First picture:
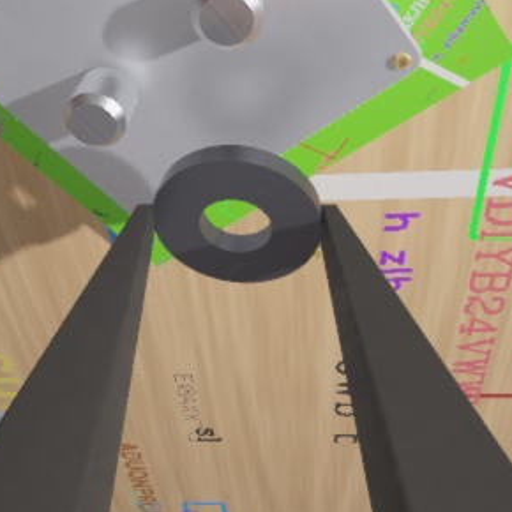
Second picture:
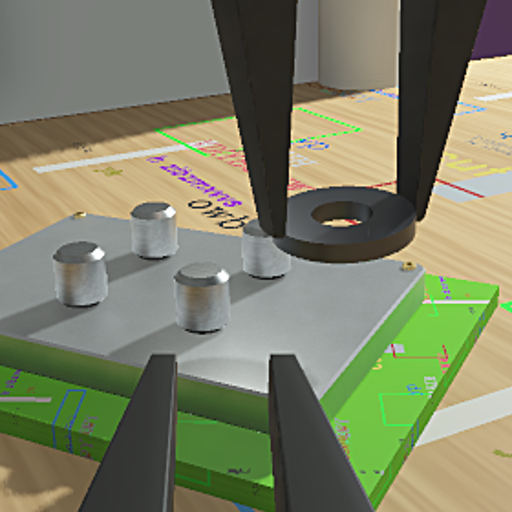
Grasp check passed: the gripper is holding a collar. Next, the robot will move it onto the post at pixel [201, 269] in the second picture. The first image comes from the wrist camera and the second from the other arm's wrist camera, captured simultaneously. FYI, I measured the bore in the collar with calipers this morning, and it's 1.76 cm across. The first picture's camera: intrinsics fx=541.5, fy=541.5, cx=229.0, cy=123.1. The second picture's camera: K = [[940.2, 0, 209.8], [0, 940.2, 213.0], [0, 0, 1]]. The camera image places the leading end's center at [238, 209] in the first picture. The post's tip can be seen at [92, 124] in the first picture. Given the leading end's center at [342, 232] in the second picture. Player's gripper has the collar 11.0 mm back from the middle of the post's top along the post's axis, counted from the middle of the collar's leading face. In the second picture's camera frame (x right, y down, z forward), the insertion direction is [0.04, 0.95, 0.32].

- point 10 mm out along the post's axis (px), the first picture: [81, 146]
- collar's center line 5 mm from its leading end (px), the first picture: [235, 224]
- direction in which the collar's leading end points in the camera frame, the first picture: [0.13, -0.57, 0.81]
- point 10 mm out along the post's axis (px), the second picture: [199, 237]
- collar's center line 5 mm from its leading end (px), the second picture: [342, 216]
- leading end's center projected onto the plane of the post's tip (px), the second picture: [342, 267]
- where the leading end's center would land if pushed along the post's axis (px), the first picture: [239, 182]
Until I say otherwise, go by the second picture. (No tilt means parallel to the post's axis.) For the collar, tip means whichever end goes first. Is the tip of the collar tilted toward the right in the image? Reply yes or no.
yes
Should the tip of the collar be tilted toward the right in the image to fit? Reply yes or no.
no
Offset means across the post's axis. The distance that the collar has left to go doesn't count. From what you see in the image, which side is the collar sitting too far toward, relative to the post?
The right
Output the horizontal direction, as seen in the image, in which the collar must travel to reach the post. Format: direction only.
left
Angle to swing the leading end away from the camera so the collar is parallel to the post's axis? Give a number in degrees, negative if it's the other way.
-5
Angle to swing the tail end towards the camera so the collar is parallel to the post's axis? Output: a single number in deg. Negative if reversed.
-5
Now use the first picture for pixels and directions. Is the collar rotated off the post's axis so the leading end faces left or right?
right
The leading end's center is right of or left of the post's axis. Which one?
right
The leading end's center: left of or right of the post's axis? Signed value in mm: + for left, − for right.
-40.7
